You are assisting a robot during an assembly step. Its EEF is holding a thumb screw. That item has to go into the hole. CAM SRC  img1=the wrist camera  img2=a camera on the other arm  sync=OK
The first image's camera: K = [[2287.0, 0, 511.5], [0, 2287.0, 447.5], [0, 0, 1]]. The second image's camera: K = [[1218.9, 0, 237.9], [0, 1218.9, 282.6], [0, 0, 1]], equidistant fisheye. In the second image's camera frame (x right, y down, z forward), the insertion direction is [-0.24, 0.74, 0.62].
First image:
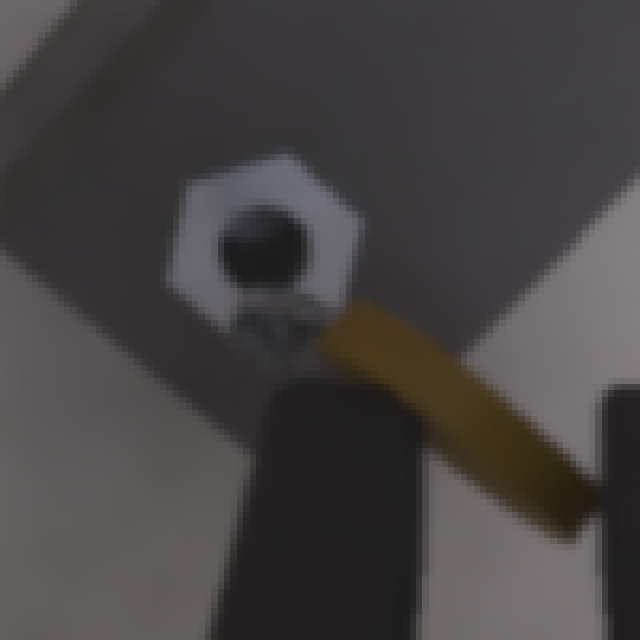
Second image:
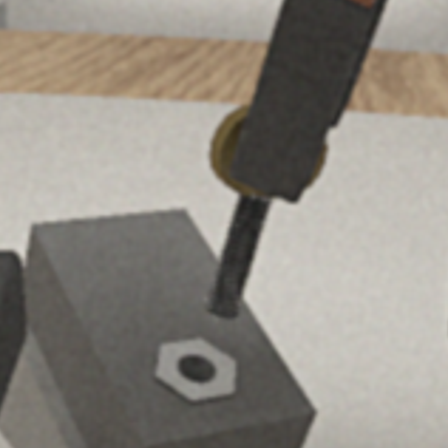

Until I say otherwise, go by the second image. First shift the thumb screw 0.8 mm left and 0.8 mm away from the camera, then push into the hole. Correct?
Not yet. Swing the thumb screw's rear end 20° toward the camera, pivoting on its tip. Then make that move, and slide it straight in.
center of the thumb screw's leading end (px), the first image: [267, 323]
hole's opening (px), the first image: [264, 251]
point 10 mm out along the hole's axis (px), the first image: [277, 299]
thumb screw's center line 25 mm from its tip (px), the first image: [476, 430]
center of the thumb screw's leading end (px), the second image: [220, 314]
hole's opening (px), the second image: [196, 368]
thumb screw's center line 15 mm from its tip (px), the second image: [250, 212]
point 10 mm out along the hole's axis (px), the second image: [212, 317]
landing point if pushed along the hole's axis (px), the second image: [200, 374]
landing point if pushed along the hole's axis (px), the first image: [253, 265]
